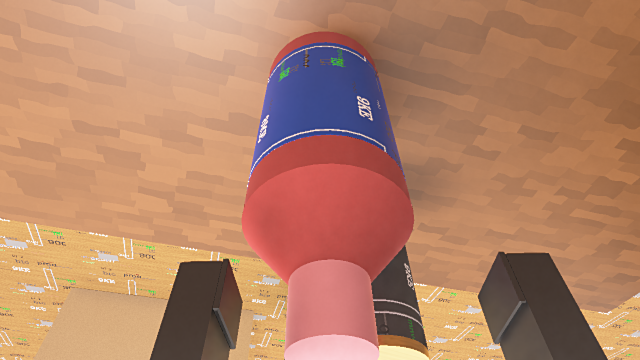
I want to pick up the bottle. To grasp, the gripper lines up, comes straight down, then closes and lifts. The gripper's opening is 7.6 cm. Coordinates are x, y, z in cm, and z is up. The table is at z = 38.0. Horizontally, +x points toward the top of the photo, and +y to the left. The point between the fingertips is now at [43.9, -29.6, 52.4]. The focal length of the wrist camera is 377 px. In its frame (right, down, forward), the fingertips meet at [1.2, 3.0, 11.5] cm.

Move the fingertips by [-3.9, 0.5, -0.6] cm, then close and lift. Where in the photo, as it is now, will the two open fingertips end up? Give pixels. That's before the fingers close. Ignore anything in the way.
[240, 322] and [438, 318]

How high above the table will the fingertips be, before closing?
13.8 cm

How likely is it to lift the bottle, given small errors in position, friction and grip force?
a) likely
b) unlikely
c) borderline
b
